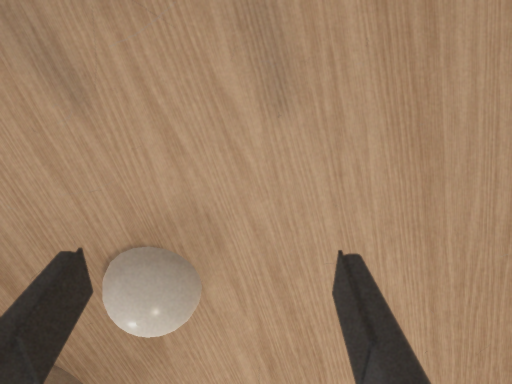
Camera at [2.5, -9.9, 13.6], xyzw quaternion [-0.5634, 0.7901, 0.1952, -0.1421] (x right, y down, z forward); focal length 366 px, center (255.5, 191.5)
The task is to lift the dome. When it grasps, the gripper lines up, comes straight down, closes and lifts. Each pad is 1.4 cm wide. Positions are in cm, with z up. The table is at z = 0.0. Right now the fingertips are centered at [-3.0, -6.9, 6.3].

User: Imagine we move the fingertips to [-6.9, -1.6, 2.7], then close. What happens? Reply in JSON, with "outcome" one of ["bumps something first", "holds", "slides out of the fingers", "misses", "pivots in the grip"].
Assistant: {"outcome": "misses"}

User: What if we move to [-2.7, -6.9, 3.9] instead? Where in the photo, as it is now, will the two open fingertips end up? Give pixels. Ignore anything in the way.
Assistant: [113, 213] and [317, 215]

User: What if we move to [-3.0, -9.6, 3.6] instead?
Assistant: [201, 190] and [405, 192]

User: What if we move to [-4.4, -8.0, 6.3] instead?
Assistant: [153, 298] and [387, 300]

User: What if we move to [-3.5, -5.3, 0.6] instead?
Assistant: [119, 197] and [274, 199]
